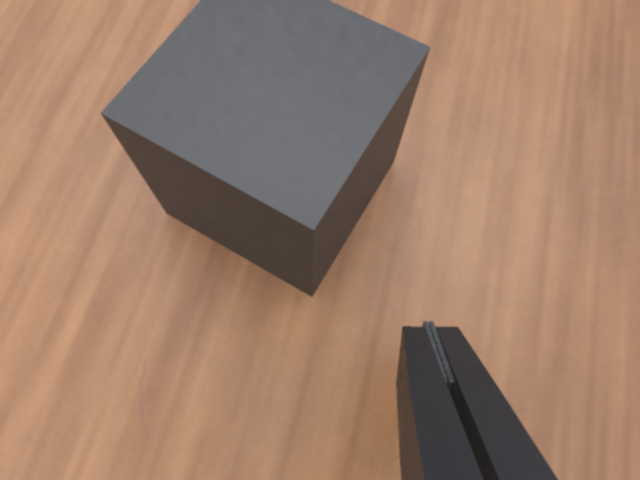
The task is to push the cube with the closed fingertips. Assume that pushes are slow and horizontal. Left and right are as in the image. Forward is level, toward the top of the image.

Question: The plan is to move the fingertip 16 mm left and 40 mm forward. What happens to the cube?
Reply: It slides, and turns counterclockwise by about 20° (seen from above).

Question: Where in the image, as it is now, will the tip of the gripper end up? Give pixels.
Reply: (338, 162)
